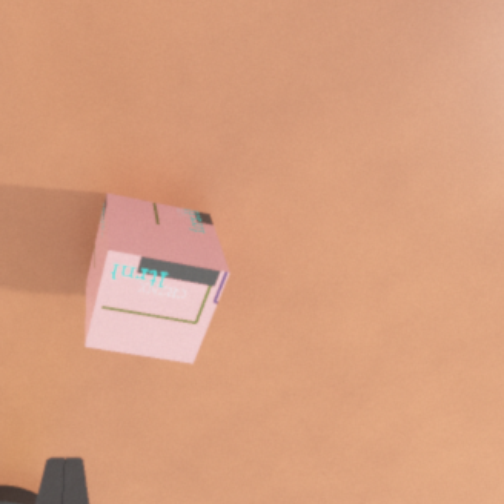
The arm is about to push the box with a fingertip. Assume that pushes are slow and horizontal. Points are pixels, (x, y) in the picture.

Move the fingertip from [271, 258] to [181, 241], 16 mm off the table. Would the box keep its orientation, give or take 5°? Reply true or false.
false
